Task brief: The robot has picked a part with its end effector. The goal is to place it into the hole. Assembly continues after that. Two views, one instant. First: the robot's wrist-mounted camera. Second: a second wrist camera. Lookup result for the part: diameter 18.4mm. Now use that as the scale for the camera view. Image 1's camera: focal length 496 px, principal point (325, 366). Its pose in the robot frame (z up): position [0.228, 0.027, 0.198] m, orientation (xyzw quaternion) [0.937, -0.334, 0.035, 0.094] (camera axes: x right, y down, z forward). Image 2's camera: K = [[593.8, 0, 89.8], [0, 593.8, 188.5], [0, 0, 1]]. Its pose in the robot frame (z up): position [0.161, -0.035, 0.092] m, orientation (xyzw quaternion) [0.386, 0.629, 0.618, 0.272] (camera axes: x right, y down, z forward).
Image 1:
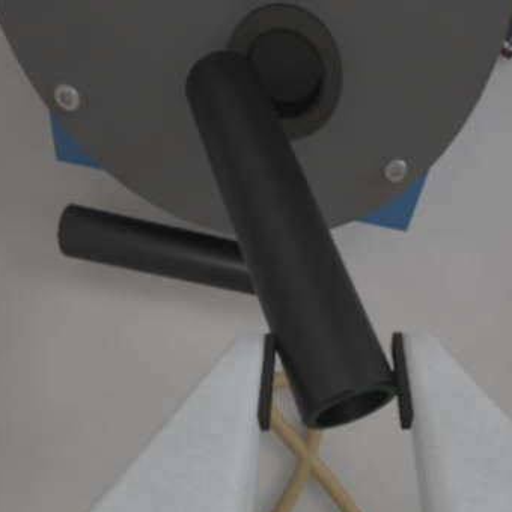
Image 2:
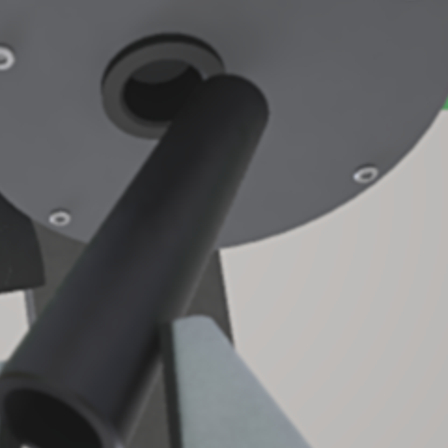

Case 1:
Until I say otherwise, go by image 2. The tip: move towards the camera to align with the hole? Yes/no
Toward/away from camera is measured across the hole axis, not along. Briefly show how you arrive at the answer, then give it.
Image 2: tip at (228, 110), hole at (164, 95)
Image 1: tip at (223, 88), hole at (282, 79)
Let g be the gap along the axis, d the offset away from image 2's camera, and s the offset to the right in image 2
s ≈ 13.7 mm
In image 2 it looks 6.3 mm out along the axis: 0.67 g + 0.74 d - 0.05 s = 6.3
In image 1 it looks 5.9 mm out along the axis: 0.24 g - 0.95 d + 0.18 s = 5.9
Solving: g = 11.3 mm, d = -0.8 mm
Answer: No
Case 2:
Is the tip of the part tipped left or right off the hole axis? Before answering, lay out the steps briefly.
Tip at (228, 110)
50 mm back along its center line: (154, 243)
If it were straight, that would be at (281, 304)
The difference has a component of 109.9 px left
At about 5.93 px/mm, that's 109.9 / 5.93 = 18.5 mm
Its rear end leans asin(18.5 / 50) = 22° that way, so its tip points right
Answer: Right
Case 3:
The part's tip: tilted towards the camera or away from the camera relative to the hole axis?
Away
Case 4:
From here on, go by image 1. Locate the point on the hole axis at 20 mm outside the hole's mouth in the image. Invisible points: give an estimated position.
(277, 102)
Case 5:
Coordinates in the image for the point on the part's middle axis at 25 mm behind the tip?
(252, 161)
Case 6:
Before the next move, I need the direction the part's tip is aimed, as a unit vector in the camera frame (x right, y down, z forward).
[-0.34, -0.86, 0.38]
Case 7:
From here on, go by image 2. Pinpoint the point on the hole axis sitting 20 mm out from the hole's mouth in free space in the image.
(175, 154)
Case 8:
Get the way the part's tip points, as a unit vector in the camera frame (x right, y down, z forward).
[0.42, -0.54, 0.73]
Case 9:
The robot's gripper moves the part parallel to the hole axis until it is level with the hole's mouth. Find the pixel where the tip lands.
(219, 79)
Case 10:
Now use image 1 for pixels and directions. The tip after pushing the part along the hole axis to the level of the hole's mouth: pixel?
(229, 76)
